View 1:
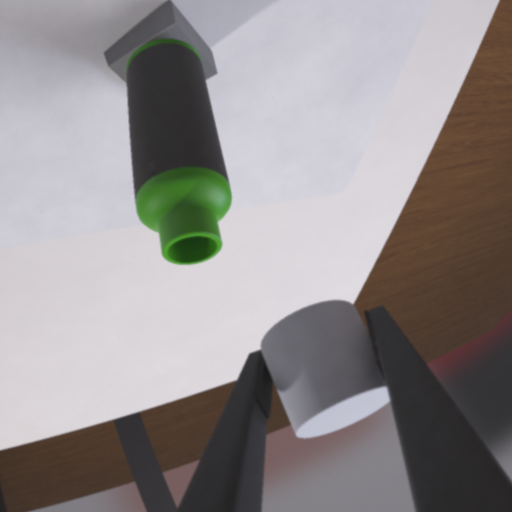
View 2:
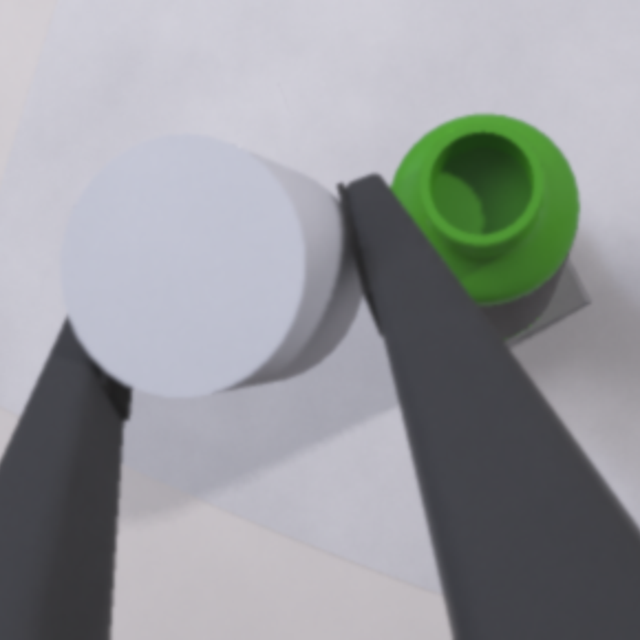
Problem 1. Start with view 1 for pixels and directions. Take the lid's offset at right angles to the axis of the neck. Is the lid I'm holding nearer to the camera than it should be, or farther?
It's nearer than it should be.

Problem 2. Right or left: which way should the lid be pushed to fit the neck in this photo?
It should be pushed to the left.

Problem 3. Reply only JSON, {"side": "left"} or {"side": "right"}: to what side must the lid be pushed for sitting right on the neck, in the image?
{"side": "left"}

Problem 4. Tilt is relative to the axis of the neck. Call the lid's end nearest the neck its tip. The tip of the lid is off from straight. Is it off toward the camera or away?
away

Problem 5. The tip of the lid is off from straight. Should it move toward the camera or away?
toward

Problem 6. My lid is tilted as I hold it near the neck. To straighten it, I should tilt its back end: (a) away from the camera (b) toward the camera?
a

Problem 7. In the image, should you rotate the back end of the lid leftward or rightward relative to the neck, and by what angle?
Leftward, 7°

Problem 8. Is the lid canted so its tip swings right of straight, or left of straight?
Left

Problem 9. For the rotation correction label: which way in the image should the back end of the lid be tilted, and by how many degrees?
Left, 7°
